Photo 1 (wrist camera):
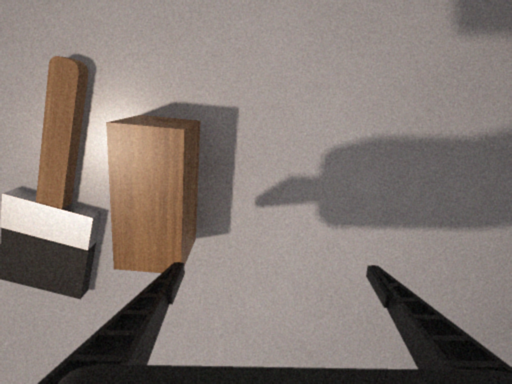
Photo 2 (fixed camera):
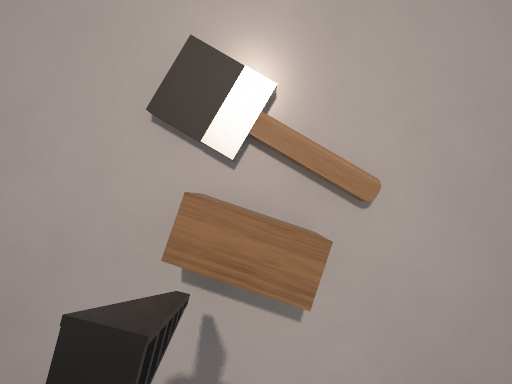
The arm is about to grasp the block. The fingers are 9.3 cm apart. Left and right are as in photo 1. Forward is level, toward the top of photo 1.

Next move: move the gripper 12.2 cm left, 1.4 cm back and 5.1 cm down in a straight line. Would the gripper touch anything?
Yes.
